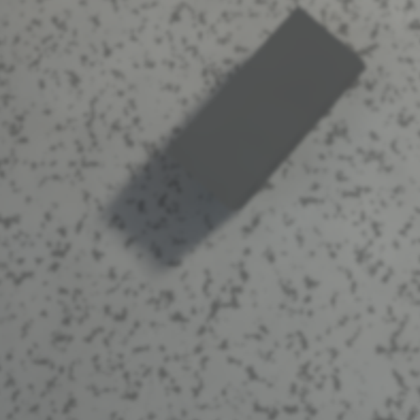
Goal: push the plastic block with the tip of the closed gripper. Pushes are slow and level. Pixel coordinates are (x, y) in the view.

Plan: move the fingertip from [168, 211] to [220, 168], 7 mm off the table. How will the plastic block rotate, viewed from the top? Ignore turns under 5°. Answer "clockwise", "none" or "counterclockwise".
none
